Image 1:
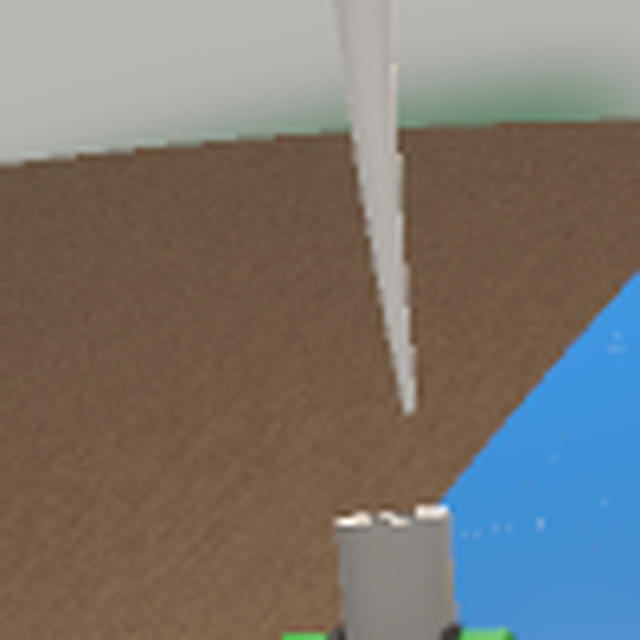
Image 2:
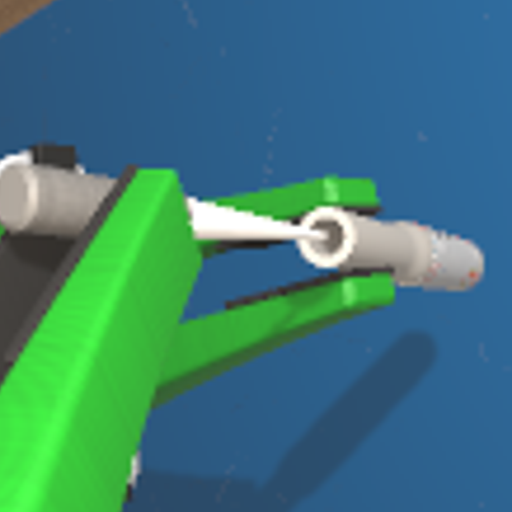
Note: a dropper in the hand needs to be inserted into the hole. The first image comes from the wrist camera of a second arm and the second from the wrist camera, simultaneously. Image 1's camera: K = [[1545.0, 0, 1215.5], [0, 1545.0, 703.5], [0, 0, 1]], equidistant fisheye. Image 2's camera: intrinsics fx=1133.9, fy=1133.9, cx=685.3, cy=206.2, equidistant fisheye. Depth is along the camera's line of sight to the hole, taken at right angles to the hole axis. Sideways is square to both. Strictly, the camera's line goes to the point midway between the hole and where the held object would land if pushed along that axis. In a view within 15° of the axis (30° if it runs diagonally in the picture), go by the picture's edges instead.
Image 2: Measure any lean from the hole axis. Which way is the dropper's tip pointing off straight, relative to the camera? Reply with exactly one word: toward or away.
toward
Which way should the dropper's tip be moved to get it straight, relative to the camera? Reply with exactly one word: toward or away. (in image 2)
away
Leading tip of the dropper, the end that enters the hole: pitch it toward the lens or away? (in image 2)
Away
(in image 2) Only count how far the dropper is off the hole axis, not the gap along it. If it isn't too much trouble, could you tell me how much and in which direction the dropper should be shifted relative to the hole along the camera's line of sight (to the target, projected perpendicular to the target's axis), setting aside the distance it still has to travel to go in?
3.4 mm away from the camera
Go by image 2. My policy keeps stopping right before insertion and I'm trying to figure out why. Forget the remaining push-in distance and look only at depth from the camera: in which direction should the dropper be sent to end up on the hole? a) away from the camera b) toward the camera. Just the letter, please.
a
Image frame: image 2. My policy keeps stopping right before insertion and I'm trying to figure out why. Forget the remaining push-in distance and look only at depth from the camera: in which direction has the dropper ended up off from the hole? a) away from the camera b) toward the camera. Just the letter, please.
b
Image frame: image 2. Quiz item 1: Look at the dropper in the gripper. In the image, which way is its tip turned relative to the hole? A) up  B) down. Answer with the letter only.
A
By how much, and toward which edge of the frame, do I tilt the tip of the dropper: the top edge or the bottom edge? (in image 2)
2.6° toward the bottom edge
